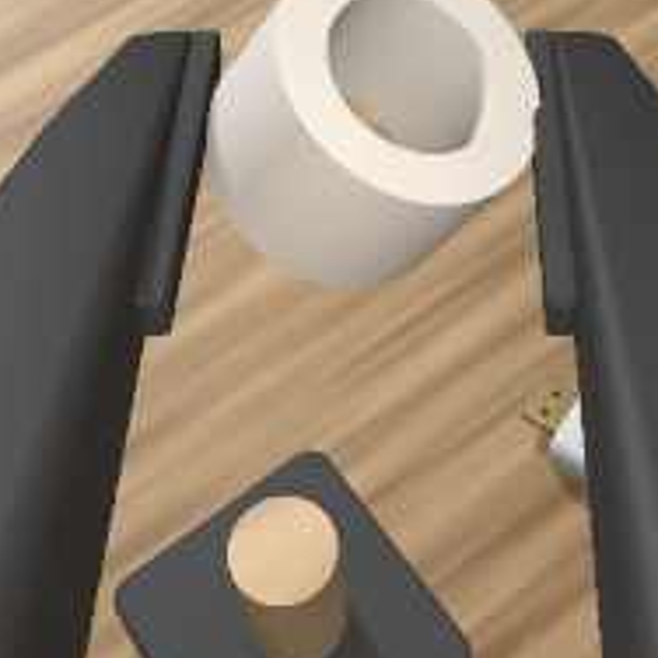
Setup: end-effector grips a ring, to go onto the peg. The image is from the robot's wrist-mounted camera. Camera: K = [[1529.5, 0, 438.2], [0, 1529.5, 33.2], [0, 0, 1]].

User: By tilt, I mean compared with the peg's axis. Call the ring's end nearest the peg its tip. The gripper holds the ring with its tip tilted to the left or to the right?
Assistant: The tip is tilted to the left.
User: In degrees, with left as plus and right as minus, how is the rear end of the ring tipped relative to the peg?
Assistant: -26°
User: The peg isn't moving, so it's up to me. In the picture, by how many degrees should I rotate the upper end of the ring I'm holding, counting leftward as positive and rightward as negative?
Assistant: 26°
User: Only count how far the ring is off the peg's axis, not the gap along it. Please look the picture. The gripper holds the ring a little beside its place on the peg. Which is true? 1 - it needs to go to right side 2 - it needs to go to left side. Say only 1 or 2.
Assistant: 2
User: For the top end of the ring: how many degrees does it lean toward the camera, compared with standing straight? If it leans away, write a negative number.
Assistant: +9°
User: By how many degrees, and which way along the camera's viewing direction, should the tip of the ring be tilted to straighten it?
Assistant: 9° toward the camera
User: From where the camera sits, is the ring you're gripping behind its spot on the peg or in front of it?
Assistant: Behind
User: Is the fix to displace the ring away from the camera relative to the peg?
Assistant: No
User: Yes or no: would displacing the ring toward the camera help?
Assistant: Yes
